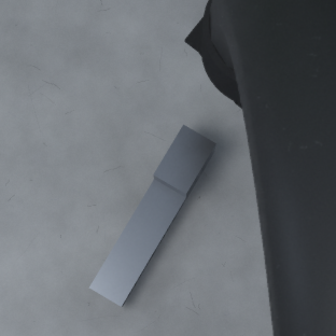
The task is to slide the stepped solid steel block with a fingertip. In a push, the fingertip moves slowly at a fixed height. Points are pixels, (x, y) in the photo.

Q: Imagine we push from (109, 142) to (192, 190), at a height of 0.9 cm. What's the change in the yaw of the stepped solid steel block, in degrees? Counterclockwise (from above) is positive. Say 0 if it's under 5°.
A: -31
